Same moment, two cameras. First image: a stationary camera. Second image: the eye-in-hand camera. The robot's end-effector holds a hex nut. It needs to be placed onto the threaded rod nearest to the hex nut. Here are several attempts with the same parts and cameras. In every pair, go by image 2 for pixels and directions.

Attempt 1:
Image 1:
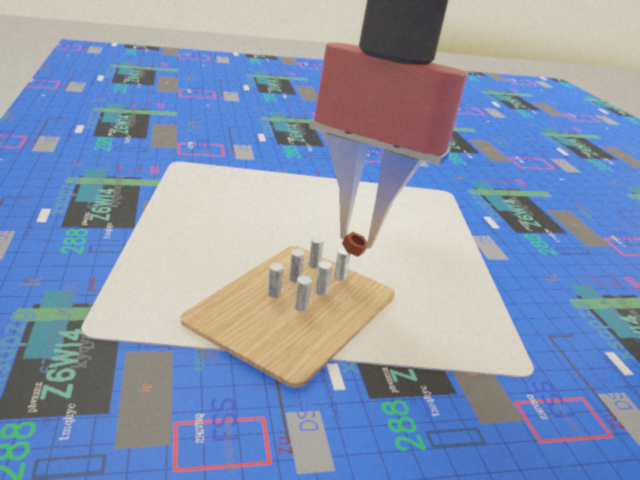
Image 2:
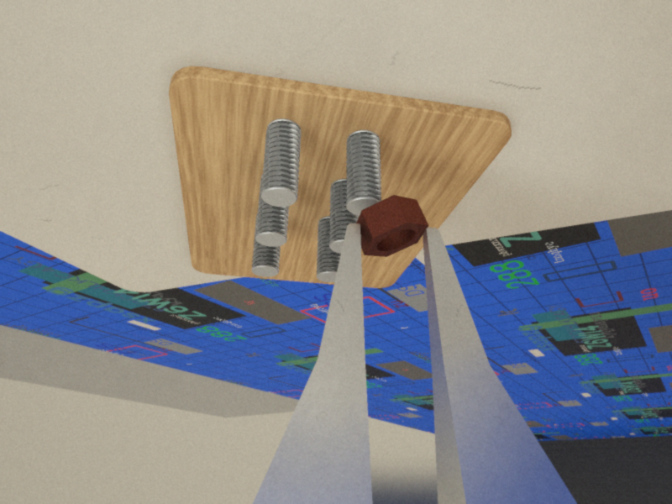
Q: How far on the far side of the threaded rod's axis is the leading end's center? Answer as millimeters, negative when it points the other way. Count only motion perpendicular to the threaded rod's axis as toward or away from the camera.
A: -1.6
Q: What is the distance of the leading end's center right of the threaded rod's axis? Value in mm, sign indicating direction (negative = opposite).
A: 5.5
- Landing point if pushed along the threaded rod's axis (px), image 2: (384, 204)

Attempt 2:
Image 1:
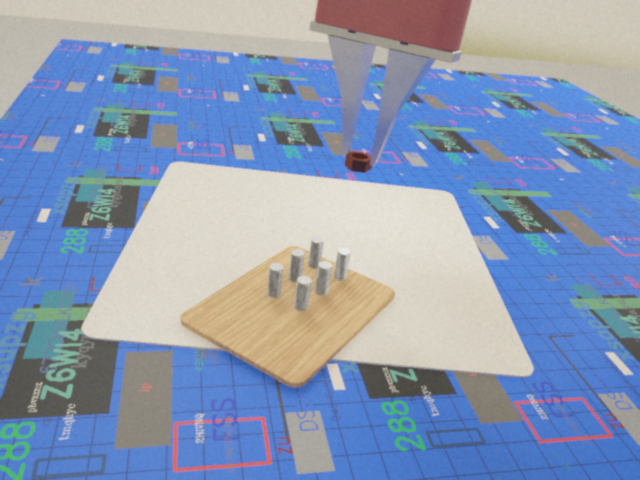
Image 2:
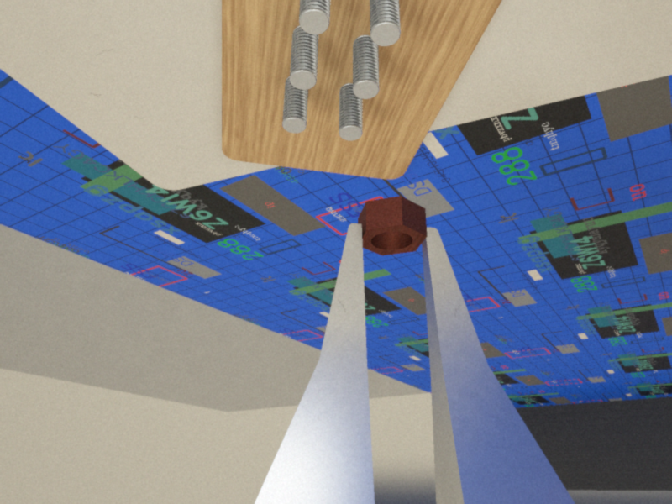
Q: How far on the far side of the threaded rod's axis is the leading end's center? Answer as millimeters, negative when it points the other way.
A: -0.1
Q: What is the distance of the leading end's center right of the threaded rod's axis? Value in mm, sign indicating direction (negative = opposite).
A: -0.2
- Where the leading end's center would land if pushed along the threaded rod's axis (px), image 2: (384, 35)

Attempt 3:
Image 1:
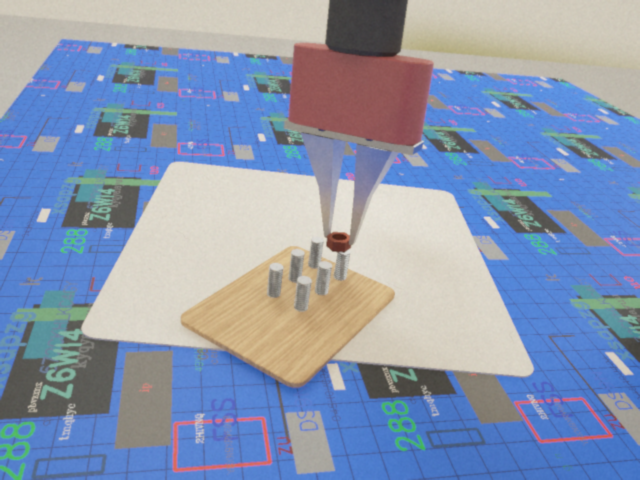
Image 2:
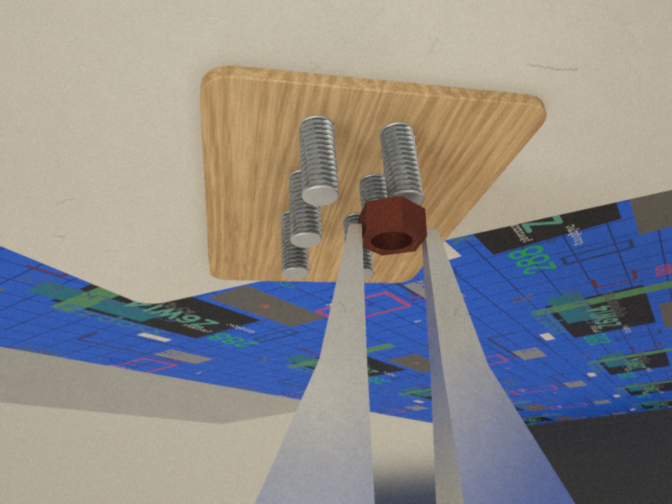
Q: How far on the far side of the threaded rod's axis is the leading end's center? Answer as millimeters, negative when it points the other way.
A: 0.7
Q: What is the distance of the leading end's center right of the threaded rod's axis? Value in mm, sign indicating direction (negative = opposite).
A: -4.4
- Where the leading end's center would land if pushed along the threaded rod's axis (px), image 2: (389, 204)
